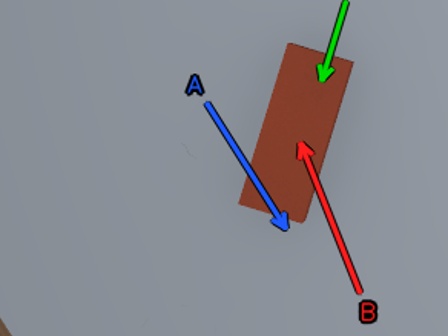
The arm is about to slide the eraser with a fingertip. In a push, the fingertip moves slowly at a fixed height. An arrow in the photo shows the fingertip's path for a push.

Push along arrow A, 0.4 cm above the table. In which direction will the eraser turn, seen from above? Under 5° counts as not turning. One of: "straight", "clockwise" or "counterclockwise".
counterclockwise
